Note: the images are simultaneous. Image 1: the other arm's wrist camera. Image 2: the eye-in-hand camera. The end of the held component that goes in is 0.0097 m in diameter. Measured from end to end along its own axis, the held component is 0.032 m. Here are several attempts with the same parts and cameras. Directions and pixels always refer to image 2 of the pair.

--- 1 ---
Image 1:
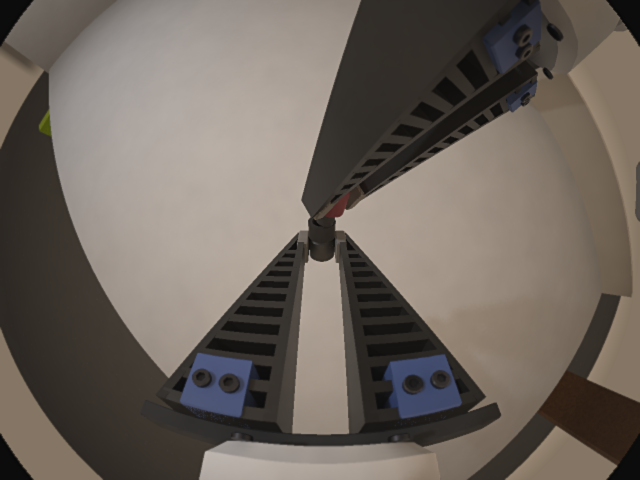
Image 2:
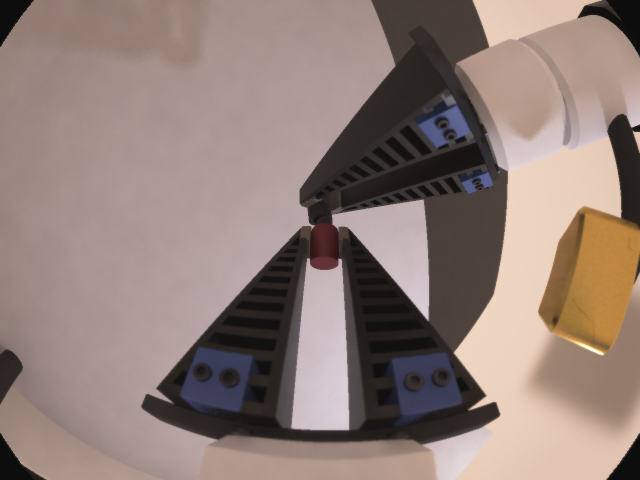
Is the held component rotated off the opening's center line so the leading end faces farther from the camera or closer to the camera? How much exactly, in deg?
11° farther
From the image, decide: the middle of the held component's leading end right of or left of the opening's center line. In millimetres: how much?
3 mm right
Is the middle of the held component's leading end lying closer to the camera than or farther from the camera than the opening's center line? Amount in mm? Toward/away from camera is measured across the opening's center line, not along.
5 mm closer
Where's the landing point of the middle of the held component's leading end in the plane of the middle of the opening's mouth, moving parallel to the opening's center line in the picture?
x=324, y=216
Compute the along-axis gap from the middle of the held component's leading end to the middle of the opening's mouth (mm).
3

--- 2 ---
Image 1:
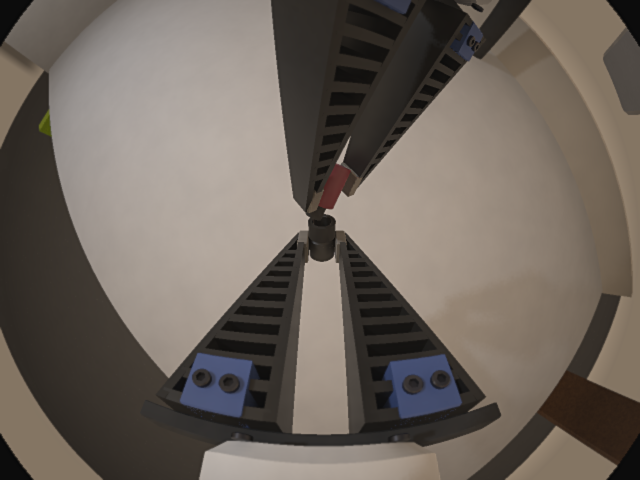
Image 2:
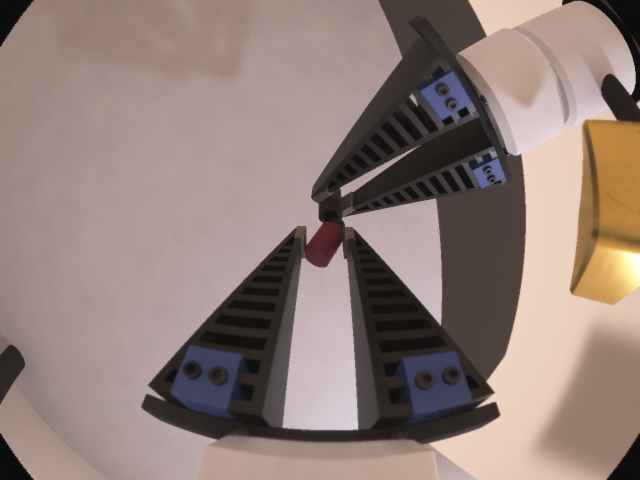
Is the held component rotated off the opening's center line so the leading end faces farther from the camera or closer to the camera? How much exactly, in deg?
8° farther
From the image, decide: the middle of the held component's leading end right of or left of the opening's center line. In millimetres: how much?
5 mm right
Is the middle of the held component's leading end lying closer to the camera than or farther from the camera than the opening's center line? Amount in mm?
2 mm farther
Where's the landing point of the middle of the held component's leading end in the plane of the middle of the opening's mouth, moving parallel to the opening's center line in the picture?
x=338, y=218
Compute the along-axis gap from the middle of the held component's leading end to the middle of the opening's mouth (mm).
5

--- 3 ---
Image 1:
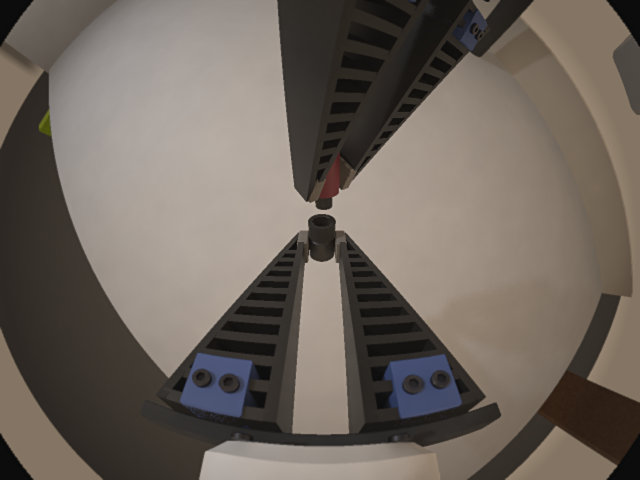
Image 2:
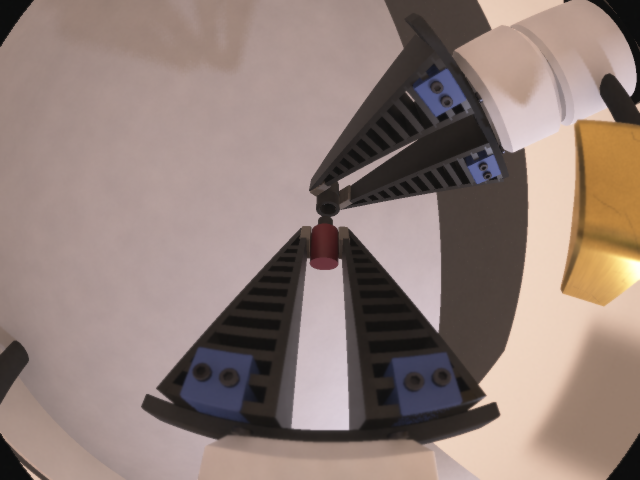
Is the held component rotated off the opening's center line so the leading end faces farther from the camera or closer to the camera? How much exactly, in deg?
2° closer
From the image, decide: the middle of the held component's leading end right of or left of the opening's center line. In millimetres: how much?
2 mm left
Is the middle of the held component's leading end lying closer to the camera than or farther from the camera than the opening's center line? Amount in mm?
0 mm
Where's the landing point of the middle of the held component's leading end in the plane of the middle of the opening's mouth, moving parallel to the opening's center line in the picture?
x=325, y=209
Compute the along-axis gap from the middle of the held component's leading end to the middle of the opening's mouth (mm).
9

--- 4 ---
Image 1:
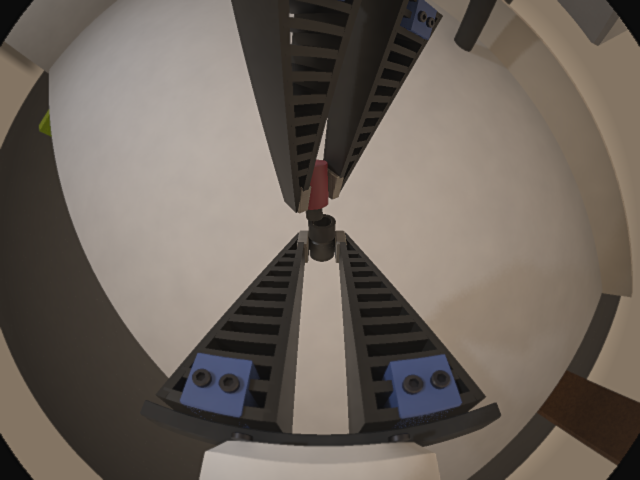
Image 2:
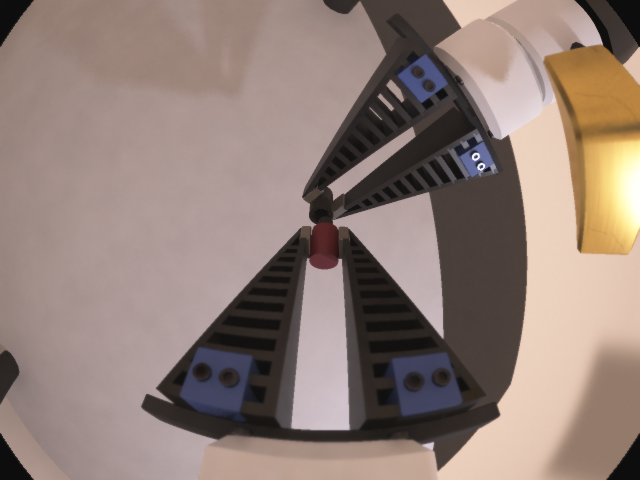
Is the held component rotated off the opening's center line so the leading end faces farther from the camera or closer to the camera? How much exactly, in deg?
5° closer
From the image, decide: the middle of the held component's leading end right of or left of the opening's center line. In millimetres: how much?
3 mm right
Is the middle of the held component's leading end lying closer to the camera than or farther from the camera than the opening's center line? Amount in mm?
3 mm farther
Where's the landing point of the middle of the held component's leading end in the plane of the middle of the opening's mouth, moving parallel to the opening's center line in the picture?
x=325, y=219
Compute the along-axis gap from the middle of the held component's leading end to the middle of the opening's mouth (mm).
2

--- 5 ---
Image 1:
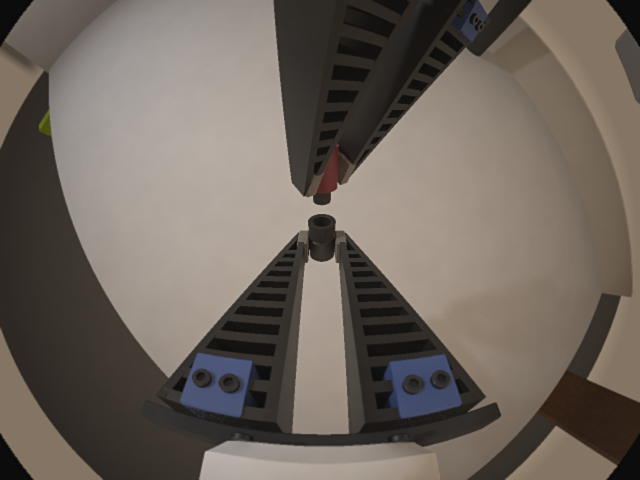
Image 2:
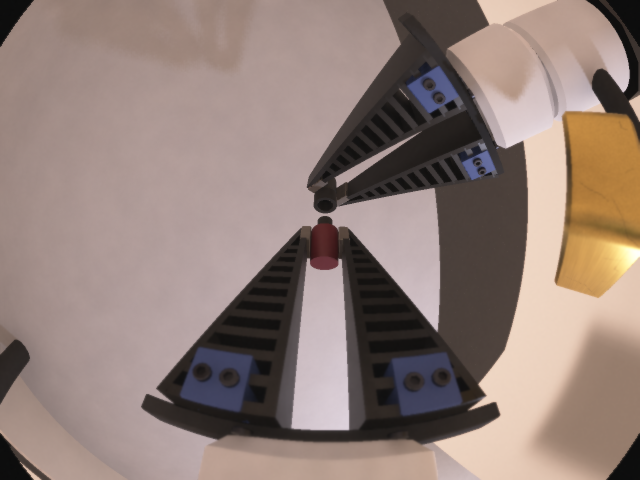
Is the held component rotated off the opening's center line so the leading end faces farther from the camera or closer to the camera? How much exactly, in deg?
0°
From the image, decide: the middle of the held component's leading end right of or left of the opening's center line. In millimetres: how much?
0 mm
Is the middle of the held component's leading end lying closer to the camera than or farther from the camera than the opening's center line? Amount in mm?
0 mm
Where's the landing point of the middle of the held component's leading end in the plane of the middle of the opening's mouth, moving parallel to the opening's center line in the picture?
x=325, y=205
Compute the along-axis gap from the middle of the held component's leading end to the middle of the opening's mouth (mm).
13
